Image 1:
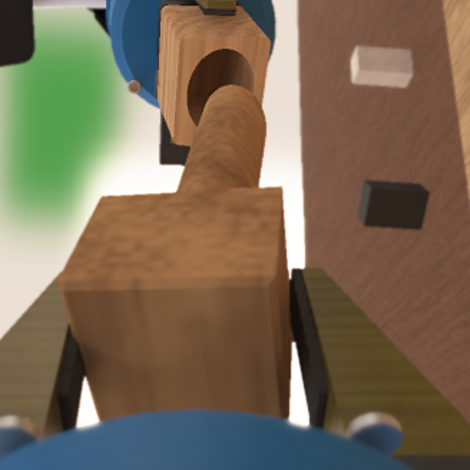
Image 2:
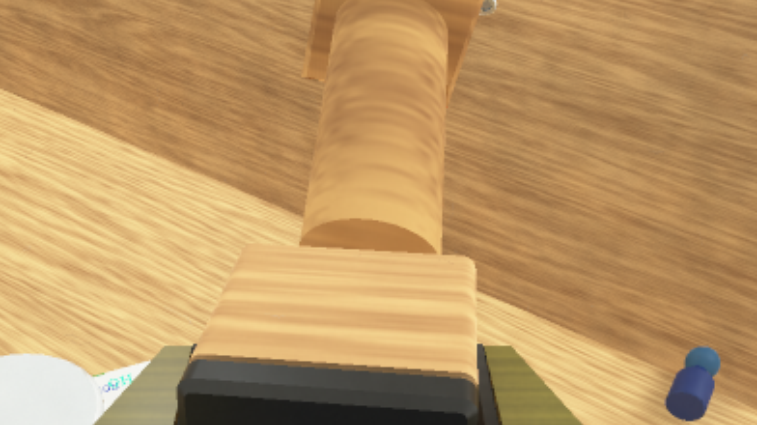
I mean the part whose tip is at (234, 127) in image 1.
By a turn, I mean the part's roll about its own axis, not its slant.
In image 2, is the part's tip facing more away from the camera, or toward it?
Toward
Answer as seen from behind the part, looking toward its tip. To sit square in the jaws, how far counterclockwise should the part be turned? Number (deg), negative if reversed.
-7
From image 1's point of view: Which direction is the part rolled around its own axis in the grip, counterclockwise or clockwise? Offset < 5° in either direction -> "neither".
Counterclockwise
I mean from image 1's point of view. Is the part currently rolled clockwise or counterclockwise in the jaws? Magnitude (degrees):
7° counterclockwise
